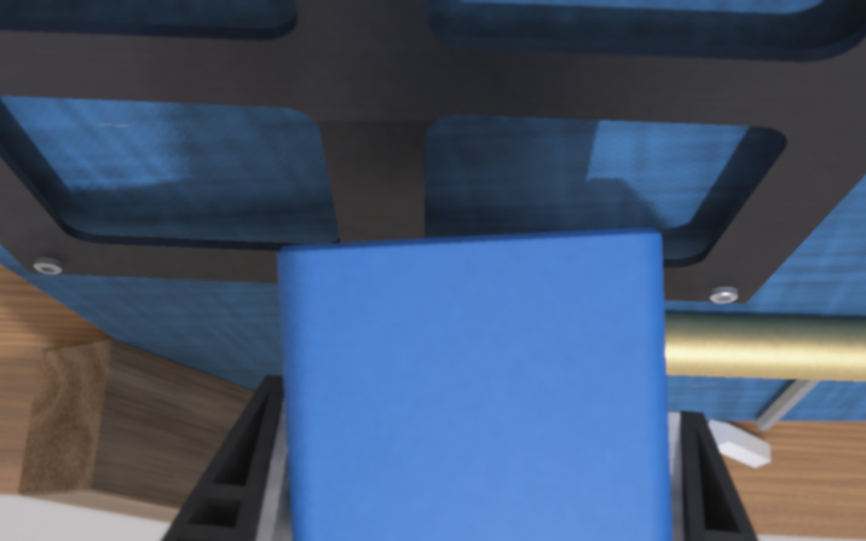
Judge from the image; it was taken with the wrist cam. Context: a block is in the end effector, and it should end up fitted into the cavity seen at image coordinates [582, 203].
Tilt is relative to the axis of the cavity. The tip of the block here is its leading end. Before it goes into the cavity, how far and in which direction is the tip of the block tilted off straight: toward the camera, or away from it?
20° toward the camera
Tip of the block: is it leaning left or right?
Left.
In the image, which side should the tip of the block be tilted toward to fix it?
Right
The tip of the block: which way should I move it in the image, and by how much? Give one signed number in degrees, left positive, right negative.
-3°
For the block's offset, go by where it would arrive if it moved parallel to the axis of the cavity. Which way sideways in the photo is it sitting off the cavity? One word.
left
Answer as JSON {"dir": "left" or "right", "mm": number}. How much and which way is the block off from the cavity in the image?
{"dir": "left", "mm": 15}
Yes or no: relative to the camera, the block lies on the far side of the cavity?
No
